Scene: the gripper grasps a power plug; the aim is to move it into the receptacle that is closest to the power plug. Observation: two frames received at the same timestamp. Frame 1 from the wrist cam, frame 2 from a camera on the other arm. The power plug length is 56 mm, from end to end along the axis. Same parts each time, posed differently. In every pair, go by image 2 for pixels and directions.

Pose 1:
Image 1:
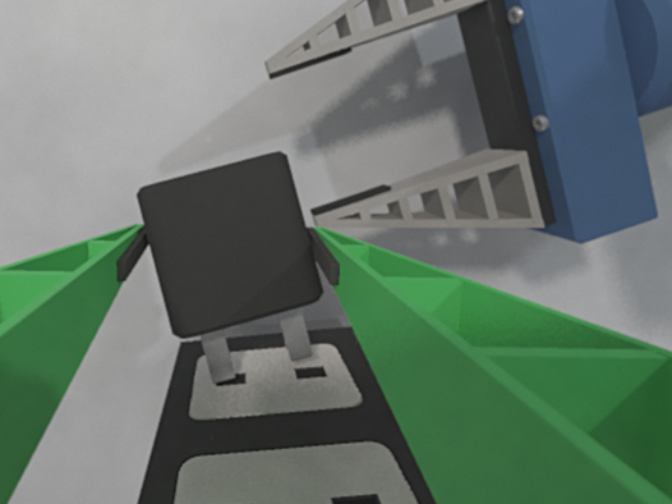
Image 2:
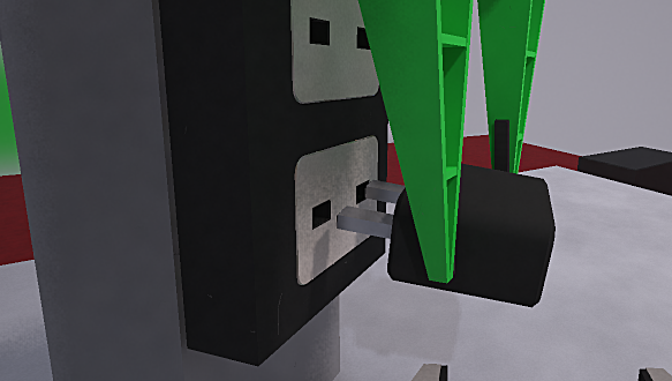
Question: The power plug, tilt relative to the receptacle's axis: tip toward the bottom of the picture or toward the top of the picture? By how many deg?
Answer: 2° up
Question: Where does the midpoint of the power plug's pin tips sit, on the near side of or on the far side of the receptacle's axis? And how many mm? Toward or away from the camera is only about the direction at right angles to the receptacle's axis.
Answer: 1.8 mm to the far side
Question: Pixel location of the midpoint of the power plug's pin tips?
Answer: (355, 201)
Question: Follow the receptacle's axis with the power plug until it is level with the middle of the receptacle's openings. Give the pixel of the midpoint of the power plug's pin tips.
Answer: (347, 200)

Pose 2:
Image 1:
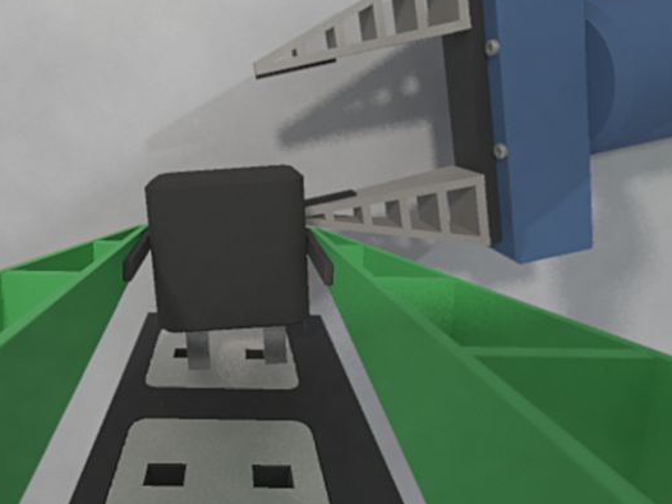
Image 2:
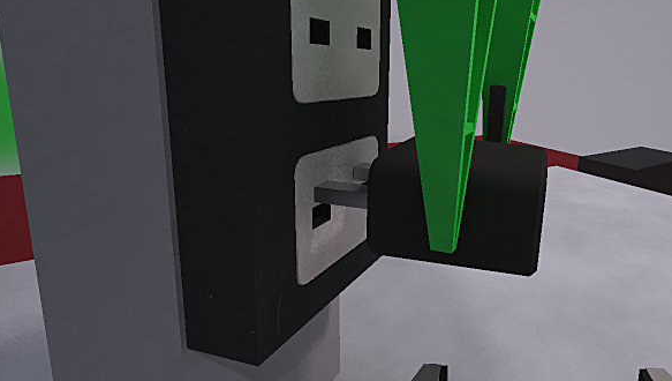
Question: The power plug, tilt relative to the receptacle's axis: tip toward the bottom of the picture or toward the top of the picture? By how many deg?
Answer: 1° down
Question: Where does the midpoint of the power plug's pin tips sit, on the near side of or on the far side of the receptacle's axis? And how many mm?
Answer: 6.9 mm to the near side
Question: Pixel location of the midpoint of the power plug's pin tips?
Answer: (339, 179)
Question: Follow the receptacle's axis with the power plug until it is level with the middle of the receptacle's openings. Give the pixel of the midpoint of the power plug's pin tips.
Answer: (335, 179)

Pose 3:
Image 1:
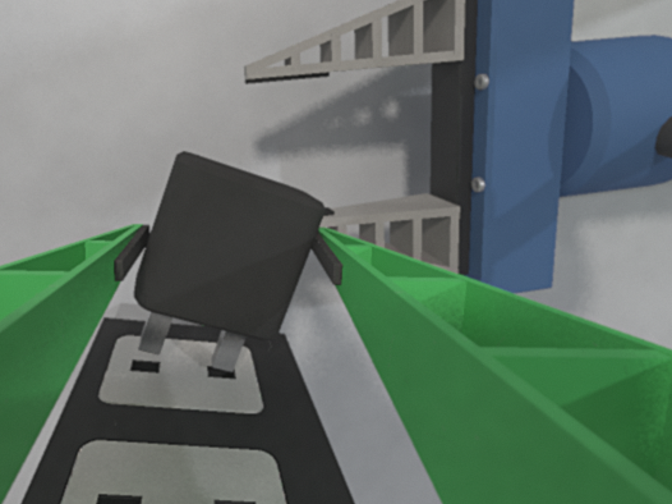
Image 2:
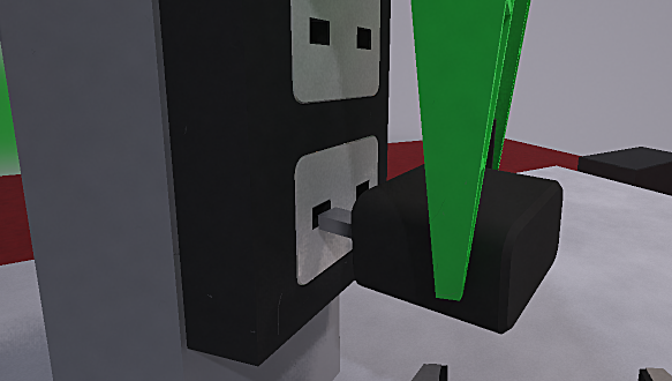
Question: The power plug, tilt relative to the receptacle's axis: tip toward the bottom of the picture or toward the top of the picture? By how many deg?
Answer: 4° up
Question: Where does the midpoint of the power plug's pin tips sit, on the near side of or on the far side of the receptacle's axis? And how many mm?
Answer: 0.1 mm to the near side
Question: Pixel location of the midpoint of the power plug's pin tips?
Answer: (354, 203)
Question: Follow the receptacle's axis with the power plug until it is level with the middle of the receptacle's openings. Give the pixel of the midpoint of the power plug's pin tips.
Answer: (343, 202)
